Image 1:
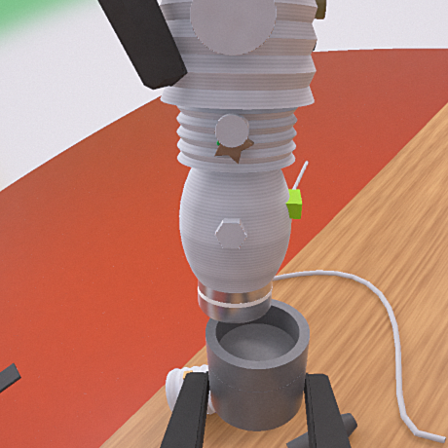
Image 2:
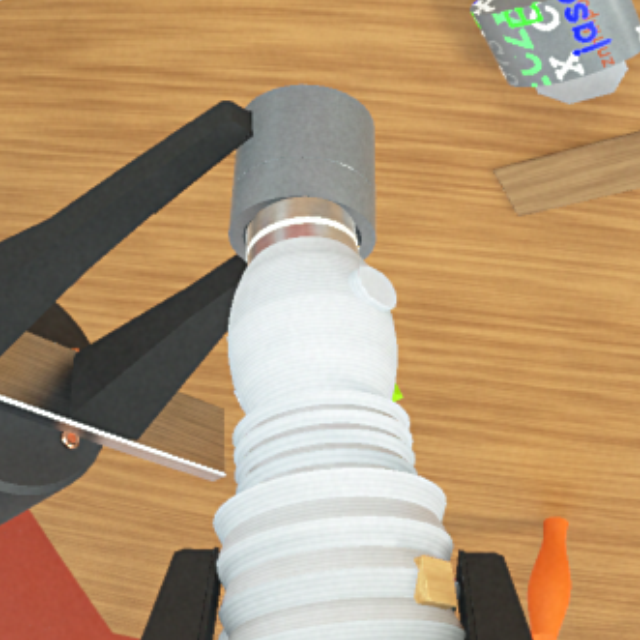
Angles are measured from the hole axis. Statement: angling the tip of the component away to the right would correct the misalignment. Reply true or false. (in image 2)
true
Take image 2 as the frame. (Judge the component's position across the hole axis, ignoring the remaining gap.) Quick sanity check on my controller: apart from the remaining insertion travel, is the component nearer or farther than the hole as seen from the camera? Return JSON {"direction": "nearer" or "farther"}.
{"direction": "nearer"}
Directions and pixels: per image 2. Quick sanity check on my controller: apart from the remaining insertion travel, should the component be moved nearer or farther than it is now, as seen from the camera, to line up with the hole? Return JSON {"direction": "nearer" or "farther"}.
{"direction": "farther"}
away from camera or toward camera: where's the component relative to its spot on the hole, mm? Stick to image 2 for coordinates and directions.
toward camera, 7.9 mm
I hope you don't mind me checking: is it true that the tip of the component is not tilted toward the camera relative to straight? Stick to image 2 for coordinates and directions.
Yes
